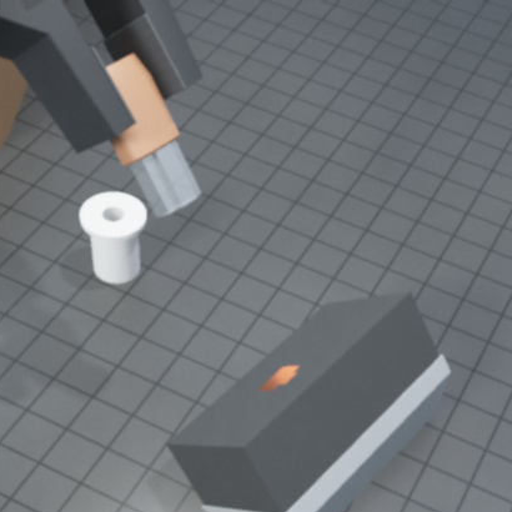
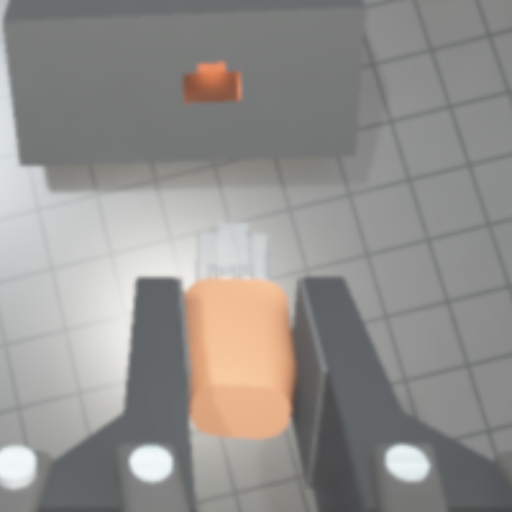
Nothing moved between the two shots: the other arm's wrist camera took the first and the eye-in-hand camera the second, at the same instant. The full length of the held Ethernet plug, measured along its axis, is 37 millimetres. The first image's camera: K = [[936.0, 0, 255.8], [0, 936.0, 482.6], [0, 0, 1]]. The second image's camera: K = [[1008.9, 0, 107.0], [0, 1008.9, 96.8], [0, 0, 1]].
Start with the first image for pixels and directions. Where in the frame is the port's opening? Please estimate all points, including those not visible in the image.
(277, 378)
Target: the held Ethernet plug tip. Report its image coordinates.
(179, 206)
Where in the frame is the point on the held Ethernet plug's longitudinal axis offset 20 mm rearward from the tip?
(142, 133)
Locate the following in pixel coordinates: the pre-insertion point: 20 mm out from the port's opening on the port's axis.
(245, 318)
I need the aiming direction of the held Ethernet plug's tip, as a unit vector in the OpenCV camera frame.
[0.43, 0.81, 0.40]
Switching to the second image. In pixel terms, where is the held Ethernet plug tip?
(231, 247)
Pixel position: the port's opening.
(211, 87)
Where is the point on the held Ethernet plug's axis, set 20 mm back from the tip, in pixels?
(235, 327)
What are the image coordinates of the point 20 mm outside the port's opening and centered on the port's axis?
(217, 134)
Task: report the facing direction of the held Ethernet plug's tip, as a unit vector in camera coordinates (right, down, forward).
[0.07, -0.48, 0.87]
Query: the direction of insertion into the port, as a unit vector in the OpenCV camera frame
[0.04, -0.48, 0.88]
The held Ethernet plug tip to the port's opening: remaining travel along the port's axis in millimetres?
54.6 mm
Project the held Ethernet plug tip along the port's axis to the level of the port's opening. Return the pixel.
(213, 94)
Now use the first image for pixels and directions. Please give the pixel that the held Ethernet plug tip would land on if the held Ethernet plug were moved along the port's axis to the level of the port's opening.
(273, 379)
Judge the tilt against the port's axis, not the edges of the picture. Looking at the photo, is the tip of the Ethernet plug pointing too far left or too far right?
It's pointing too far left.
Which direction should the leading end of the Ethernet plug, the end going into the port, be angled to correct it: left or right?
right
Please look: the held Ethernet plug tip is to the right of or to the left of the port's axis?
Left
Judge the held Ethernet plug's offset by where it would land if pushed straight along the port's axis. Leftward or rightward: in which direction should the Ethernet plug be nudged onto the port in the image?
Rightward
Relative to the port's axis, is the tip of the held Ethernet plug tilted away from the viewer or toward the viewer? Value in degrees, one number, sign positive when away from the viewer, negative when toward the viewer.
-1.3
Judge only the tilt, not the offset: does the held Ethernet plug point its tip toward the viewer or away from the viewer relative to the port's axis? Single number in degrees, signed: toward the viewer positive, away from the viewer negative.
+1.3
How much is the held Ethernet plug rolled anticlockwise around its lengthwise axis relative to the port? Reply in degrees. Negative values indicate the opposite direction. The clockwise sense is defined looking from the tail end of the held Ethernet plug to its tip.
-3.1
